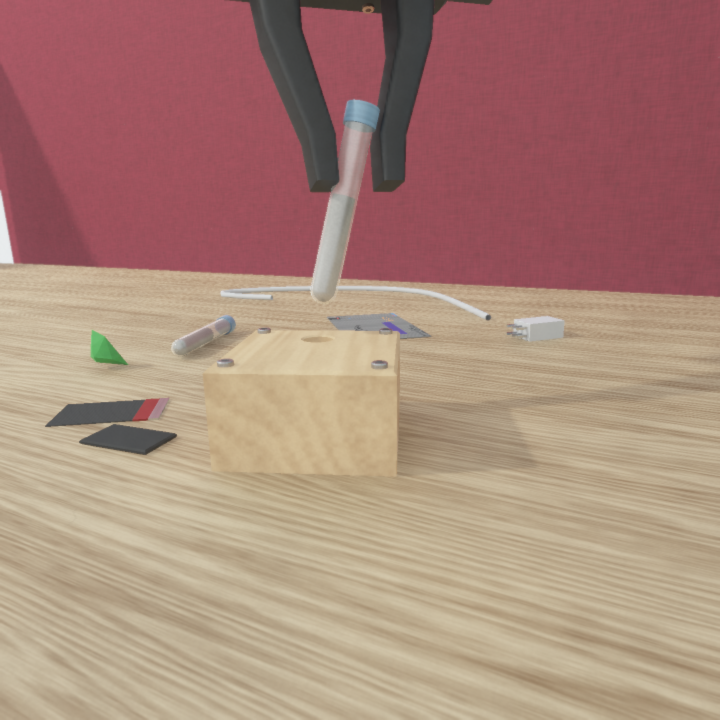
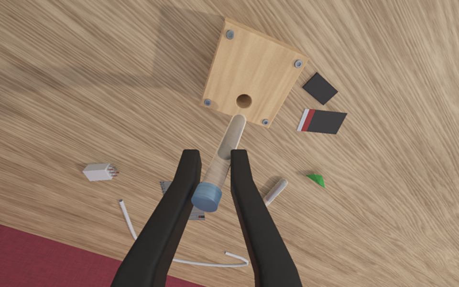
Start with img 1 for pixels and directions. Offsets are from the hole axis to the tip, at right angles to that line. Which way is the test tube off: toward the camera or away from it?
Away from the camera, 6 mm.
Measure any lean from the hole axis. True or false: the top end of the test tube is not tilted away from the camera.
False
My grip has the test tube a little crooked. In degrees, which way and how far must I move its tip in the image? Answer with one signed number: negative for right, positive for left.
-14°
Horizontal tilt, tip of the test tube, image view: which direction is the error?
Left
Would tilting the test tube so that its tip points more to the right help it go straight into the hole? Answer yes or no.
yes
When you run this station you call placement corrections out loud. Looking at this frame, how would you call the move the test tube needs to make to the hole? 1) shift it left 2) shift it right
1
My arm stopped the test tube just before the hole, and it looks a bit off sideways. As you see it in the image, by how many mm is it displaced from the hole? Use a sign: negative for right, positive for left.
-2 mm
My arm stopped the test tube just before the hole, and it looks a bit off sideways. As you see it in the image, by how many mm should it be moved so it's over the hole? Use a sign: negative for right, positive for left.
+2 mm
